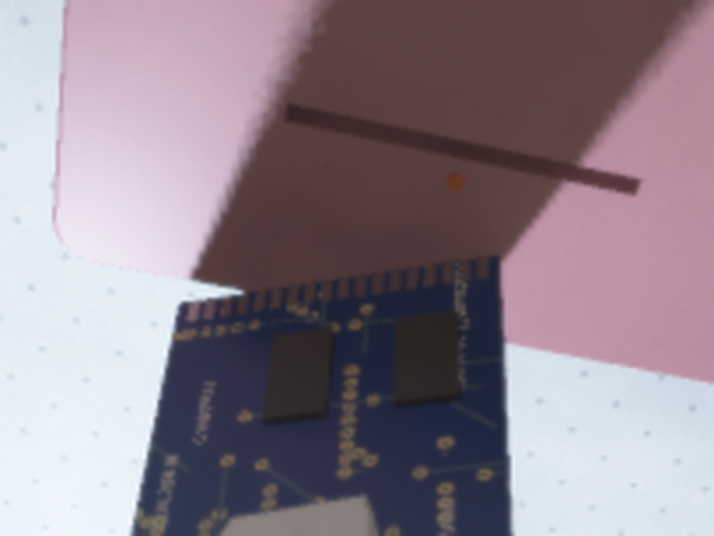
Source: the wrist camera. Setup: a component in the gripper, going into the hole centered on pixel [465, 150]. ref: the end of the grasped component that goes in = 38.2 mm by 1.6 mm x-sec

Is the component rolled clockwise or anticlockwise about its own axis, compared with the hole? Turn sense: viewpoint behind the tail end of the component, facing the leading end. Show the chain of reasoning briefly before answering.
Across its leading end, its midline runs from (181,306) to (500,259)
Matched to the hole, that would run from (174,251) to (494,315)
So it's rolled about 24° anticlockwise
=> Anticlockwise

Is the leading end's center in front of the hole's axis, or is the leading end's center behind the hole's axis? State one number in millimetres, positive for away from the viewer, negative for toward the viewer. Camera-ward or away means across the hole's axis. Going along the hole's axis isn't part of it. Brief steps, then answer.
Leading end at (336,283), hole at (465,150)
Gap along the axis ≈ 0.2 mm
Pushed straight in, it lands at (336,283)
Its miss has a component of 136.2 px away from the viewer
Scale that way ≈ 7.58 px/mm
Offset = 136.2 / 7.58 = 18.0 mm
=> 18.0

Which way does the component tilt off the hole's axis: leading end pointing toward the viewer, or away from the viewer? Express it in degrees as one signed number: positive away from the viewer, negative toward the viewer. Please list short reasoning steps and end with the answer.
If it were straight, the component would be seen about 38° from end-on
It's seen about 38° from end-on
Its tail end leans 38 - 38 = 0°
=> 0

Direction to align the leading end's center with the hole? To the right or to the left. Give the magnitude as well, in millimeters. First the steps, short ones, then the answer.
Leading end at (336,283), hole at (465,150)
Gap along the axis ≈ 0.2 mm
Pushed straight in, it lands at (336,283)
Its miss has a component of 122.5 px to the left
Scale that way ≈ 9.01 px/mm
Offset = 122.5 / 9.01 = 13.6 mm
=> Right, 13.6 mm

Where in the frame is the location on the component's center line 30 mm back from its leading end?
(320,468)

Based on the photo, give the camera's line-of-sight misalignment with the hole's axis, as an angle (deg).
32°

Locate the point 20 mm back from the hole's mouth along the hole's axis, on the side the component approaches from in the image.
(467,267)

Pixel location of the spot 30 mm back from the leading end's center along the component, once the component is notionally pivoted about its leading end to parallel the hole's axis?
(320,468)
